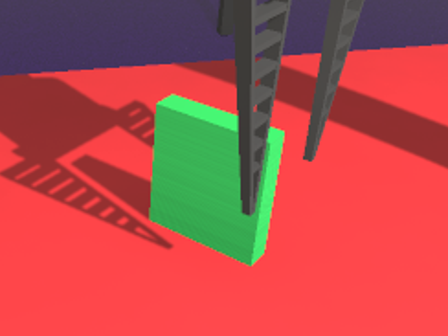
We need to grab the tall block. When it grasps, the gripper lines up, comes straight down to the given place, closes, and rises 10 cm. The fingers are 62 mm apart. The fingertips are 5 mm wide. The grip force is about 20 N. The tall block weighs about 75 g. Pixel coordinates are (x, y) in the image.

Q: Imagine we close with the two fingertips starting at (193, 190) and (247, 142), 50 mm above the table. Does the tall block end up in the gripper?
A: Yes
